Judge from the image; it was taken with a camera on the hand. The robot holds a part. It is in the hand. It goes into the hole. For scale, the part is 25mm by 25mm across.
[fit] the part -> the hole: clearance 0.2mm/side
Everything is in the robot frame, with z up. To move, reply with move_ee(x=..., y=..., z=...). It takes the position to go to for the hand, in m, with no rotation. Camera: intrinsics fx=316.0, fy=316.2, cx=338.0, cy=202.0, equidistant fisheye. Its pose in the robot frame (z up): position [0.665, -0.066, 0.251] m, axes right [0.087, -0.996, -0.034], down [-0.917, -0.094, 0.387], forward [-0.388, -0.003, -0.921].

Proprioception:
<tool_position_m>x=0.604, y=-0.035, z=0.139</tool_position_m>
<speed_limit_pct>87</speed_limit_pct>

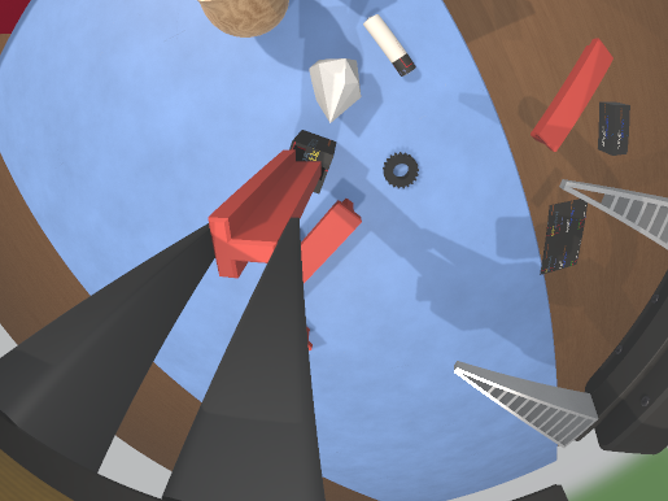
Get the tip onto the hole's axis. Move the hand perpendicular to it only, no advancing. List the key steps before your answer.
Now at x=0.604, y=-0.035, z=0.139
Move by x=-0.001, y=-0.002, z=0.000
x: 0.604 - 0.001 = 0.603
y: -0.035 - 0.002 = -0.037
z: 0.139 + 0.000 = 0.139
So: move_ee(x=0.603, y=-0.037, z=0.139)
